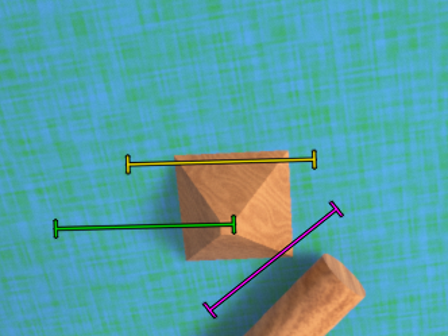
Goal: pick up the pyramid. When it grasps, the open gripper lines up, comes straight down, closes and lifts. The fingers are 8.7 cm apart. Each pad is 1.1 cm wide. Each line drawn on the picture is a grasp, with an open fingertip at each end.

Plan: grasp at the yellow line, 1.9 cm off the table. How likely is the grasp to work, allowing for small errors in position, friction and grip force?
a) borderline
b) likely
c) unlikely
c
